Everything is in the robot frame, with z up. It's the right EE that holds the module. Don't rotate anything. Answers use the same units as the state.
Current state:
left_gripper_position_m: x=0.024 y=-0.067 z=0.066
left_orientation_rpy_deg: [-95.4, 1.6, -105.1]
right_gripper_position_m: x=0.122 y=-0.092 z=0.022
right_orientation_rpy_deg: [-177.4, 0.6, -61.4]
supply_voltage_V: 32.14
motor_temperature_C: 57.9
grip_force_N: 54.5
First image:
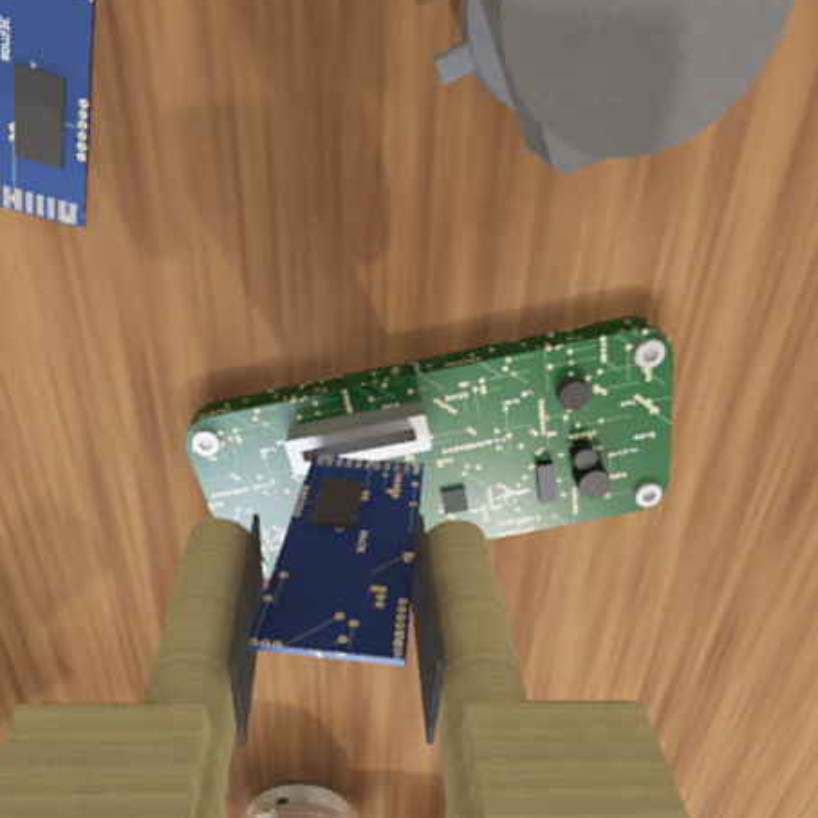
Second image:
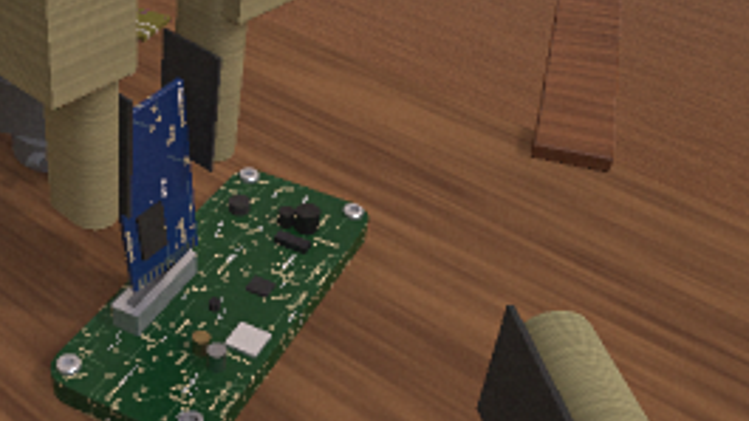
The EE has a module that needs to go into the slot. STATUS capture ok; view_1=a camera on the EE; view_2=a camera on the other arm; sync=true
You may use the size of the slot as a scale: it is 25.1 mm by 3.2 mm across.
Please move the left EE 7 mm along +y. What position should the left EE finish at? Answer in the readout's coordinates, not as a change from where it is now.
x=0.024 y=-0.060 z=0.066
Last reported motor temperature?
57.9 C
